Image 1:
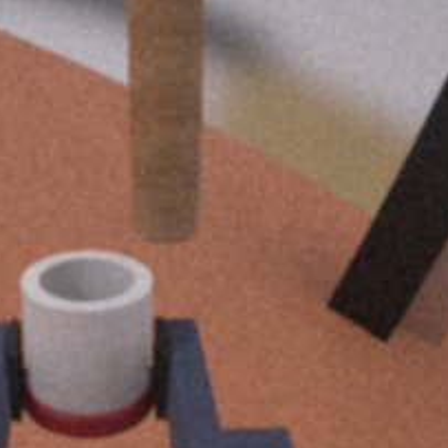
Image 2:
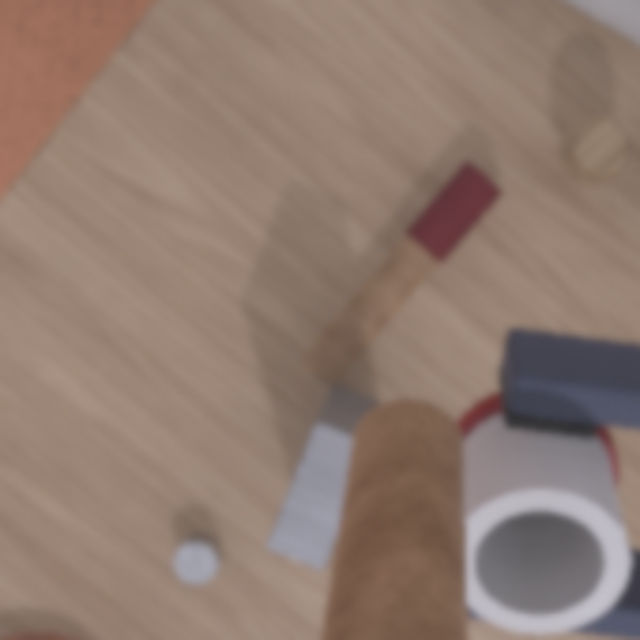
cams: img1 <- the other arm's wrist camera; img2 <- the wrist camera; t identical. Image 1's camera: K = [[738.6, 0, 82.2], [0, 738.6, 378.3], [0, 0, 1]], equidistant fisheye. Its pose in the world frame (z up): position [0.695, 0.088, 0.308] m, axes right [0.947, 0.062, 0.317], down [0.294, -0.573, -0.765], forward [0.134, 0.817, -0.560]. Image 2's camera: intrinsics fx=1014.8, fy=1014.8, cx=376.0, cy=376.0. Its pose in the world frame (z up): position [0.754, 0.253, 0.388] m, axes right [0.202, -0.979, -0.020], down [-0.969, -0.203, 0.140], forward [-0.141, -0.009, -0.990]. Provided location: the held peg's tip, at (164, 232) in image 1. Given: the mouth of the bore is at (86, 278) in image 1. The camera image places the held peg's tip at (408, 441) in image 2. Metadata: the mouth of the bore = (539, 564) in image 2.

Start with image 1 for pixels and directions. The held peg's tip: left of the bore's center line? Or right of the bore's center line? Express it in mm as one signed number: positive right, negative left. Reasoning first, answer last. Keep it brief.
Tip at (164, 232), bore at (86, 278)
Gap along the axis ≈ 0.4 mm
Pushed straight in, it lands at (164, 233)
Its miss has a component of 77.2 px right
Scale that way ≈ 4.59 px/mm
Offset = 77.2 / 4.59 = 16.8 mm
Answer: +16.8

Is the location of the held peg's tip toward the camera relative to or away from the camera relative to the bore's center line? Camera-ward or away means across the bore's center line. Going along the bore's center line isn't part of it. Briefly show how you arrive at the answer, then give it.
Image 1: tip at (164, 232), bore at (86, 278)
Image 2: tip at (408, 441), bore at (539, 564)
Let g be the gap along the axis, d the offset away from image 1's camera, and s the offset to the right in image 1
s ≈ 16.8 mm
In image 1 it looks 10.6 mm out along the axis: 0.89 g + 0.46 d - 0.03 s = 10.6
In image 2 it looks -16.9 mm across the axis (right is positive): -0.95 d + 0.32 s = -16.9
Solving: g = 0.4 mm, d = 23.4 mm
Answer: Away
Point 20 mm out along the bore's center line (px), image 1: (85, 186)
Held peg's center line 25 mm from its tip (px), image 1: (165, 129)
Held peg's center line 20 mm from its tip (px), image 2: (402, 526)
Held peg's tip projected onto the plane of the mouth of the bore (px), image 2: (408, 439)

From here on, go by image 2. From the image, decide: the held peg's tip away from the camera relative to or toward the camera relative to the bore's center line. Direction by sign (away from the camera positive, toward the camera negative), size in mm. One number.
-21.7

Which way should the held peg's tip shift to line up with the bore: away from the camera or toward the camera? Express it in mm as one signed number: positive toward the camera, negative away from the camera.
-21.7
